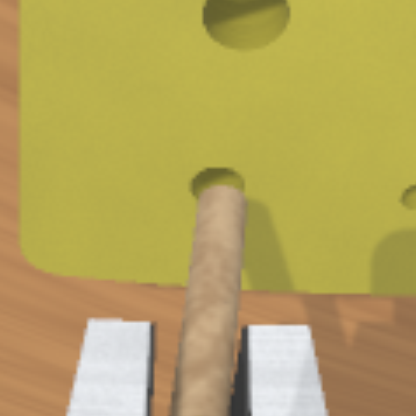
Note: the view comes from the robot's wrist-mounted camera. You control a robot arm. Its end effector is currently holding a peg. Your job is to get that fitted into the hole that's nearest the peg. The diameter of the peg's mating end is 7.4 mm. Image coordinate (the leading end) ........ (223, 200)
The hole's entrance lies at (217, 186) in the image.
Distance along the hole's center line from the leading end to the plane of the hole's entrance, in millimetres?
9.5 mm
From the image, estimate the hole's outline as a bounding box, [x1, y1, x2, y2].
[190, 167, 244, 205]
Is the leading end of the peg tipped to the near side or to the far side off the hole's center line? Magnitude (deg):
Near side, 1°
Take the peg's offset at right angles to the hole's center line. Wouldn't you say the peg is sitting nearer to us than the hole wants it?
Yes
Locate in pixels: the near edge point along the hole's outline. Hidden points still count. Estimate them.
(217, 167)
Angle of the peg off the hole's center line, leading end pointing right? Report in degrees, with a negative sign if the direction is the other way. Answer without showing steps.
+5
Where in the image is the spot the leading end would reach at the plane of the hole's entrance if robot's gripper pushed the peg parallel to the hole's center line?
(221, 158)
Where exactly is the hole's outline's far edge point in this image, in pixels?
(217, 205)
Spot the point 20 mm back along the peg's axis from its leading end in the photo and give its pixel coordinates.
(211, 305)
